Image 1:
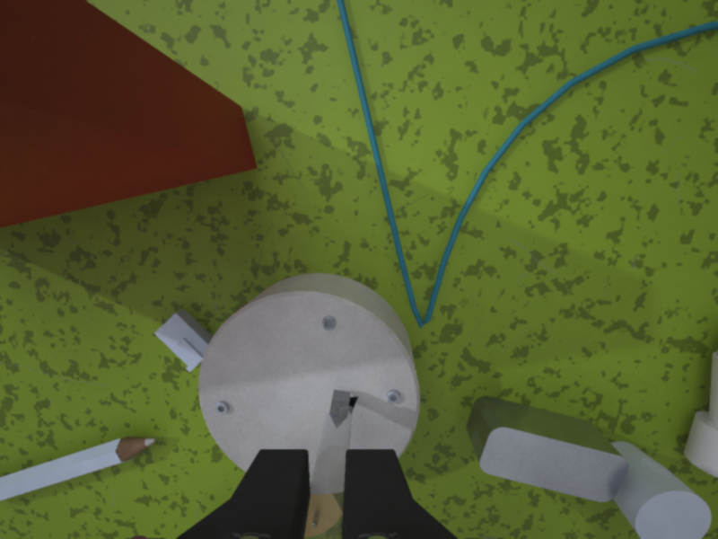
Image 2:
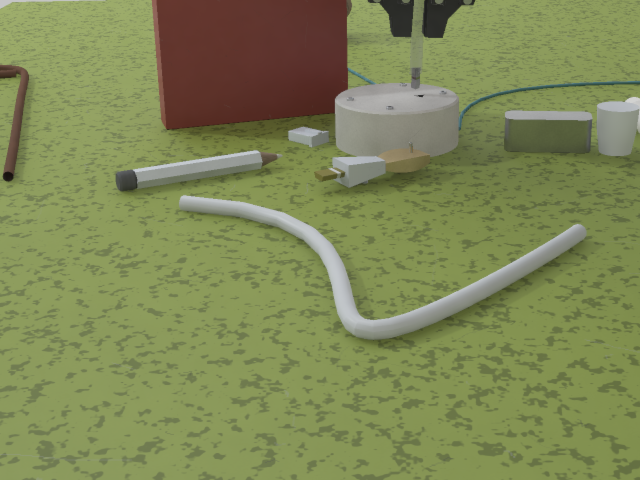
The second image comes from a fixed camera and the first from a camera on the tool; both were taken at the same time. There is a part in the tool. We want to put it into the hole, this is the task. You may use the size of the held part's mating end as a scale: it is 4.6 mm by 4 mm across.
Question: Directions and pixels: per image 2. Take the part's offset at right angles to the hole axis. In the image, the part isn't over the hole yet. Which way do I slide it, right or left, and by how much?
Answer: Right, 2 mm
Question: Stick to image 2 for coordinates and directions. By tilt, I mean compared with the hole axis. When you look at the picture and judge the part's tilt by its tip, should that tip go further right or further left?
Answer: The tip should go further right.
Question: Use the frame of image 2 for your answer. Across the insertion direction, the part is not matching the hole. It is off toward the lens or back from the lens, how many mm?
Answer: Back from the lens, 4 mm.
